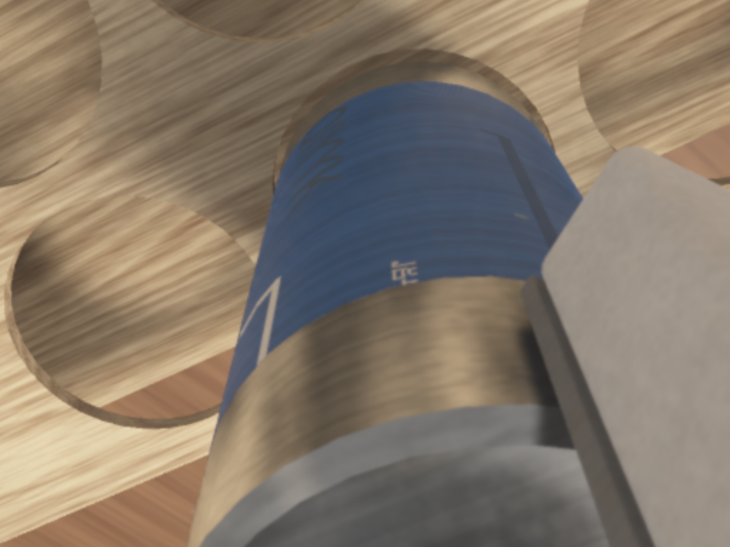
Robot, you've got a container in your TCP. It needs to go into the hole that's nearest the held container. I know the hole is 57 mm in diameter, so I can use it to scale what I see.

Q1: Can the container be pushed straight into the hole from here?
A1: Yes. It's lined up and straight, so push it straight in.

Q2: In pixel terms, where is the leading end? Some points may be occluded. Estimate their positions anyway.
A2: [415, 194]

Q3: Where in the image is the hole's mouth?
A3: [415, 190]

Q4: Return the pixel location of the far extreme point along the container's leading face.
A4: [431, 302]

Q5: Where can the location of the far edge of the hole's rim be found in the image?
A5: [433, 313]

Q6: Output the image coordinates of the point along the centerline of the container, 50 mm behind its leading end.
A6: [435, 326]

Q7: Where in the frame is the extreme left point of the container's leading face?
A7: [291, 212]

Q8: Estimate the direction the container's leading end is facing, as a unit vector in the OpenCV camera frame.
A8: [-0.01, -0.40, 0.91]

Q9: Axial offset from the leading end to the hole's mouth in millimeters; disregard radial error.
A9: 1.7 mm

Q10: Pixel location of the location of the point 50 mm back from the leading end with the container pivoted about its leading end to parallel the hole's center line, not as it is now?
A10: [434, 323]

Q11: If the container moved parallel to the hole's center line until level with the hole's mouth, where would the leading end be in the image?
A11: [415, 190]

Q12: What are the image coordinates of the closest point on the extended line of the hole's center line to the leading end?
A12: [415, 194]
